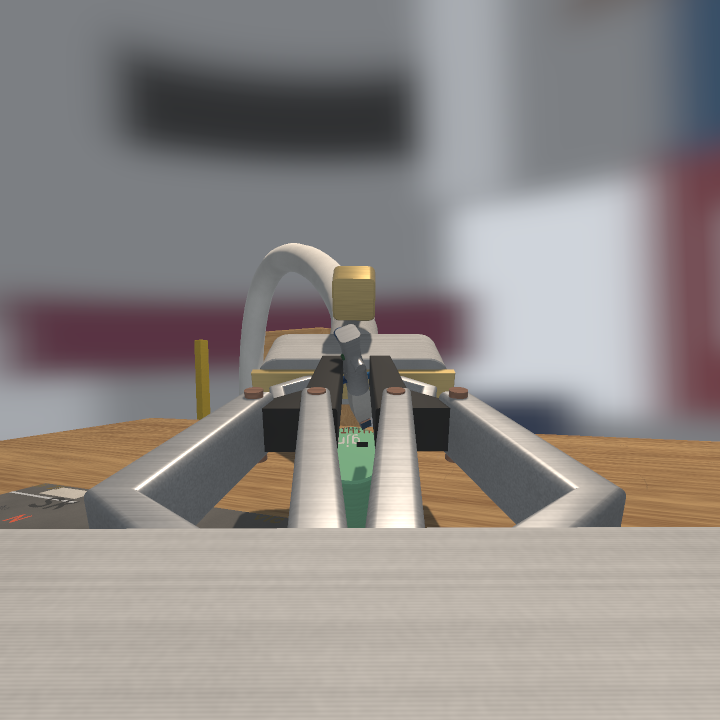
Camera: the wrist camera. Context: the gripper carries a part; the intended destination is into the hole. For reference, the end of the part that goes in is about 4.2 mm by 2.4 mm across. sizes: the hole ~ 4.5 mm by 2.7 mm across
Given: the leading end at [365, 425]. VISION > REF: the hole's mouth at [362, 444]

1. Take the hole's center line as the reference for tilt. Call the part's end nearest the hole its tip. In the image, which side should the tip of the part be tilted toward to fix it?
Left
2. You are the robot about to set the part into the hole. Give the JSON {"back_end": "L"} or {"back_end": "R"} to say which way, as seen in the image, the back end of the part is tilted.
{"back_end": "L"}
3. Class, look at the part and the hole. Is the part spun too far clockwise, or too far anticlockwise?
anticlockwise
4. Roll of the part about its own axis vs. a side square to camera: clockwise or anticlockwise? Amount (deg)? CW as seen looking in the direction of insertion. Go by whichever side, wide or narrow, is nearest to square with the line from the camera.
Hard to tell from this view: probably between 9° clockwise and 21° anticlockwise. A closer look or another angle would help.
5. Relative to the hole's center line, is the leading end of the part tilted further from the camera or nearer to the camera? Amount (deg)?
9° further
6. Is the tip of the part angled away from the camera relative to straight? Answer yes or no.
yes
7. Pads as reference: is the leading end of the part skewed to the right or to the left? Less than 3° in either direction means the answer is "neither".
right
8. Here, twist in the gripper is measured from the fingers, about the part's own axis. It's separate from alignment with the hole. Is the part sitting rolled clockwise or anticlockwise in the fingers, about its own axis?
anticlockwise
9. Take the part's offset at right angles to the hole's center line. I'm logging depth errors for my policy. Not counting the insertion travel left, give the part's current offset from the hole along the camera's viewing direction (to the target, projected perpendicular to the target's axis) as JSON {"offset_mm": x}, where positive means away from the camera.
{"offset_mm": 1.3}
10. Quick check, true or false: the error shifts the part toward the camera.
False
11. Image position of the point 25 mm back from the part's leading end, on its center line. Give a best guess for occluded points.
[357, 386]
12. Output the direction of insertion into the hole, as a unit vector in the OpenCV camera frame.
[-0.01, 0.78, 0.63]
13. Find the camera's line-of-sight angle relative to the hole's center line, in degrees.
40
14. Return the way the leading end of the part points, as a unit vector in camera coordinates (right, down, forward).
[0.12, 0.67, 0.74]
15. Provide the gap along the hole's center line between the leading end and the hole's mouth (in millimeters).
9.6
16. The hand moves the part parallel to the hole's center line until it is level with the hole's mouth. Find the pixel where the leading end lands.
[365, 441]
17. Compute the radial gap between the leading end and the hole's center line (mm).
1.8
